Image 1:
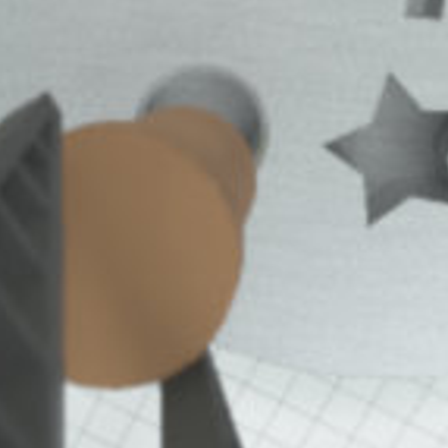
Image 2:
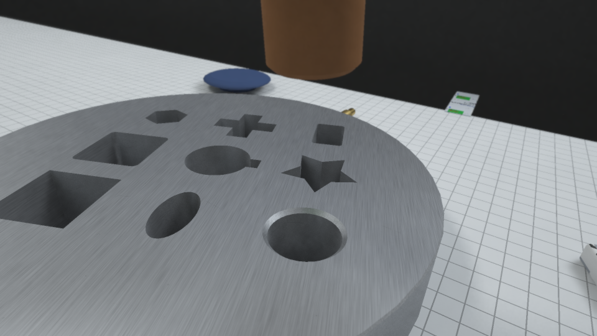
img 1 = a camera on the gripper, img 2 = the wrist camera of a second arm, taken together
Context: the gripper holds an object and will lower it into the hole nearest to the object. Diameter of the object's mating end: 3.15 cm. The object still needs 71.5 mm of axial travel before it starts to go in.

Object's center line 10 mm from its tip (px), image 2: (313, 34)
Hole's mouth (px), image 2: (304, 231)
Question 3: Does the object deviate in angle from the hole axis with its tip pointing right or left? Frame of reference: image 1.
Right
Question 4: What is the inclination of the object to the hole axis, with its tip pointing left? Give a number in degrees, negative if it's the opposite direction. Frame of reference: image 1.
-4
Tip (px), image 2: (313, 65)
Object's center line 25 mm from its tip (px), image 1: (170, 194)
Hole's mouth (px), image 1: (200, 133)
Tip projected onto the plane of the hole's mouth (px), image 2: (302, 235)
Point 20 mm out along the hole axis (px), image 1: (199, 145)
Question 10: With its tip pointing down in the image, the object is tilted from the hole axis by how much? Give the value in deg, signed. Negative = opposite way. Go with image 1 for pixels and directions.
4
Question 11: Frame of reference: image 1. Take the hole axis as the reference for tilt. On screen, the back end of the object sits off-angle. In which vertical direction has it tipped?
Up
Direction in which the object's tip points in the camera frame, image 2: [0.03, 0.84, 0.54]
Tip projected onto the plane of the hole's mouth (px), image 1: (191, 130)
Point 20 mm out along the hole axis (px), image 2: (307, 192)
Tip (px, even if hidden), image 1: (183, 180)
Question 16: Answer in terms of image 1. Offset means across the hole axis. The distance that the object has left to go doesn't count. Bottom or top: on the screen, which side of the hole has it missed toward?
top
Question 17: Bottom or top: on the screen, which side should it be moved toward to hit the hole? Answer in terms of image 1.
bottom
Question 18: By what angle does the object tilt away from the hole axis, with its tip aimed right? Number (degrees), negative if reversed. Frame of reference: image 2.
4
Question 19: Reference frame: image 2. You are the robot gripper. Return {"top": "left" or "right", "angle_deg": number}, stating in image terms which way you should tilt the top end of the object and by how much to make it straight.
{"top": "right", "angle_deg": 4}
